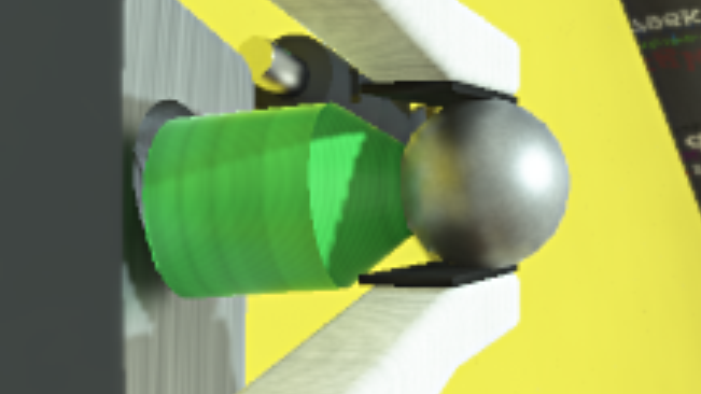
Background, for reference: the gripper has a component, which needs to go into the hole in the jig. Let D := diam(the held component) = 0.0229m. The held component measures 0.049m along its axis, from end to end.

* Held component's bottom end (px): (180, 208)
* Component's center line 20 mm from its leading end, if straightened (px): (323, 188)
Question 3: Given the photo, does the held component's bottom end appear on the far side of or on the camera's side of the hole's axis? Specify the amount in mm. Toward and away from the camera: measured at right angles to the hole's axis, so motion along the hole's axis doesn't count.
6 mm to the camera's side
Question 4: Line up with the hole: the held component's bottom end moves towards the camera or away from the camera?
Away
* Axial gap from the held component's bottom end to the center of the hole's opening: 3 mm
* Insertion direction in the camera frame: [-0.96, 0.13, 0.25]
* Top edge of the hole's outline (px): (167, 99)
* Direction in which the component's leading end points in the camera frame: [-0.98, 0.08, 0.16]
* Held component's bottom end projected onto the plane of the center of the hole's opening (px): (161, 211)
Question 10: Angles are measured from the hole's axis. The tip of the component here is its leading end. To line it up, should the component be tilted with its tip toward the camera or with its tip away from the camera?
Tilt it 5° with its tip away from the camera.
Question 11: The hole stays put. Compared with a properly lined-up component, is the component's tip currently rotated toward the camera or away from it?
The tip is rotated 5° toward the camera.
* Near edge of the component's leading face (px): (143, 215)
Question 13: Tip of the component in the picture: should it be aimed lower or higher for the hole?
lower
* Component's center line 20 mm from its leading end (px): (329, 196)
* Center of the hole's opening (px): (180, 186)
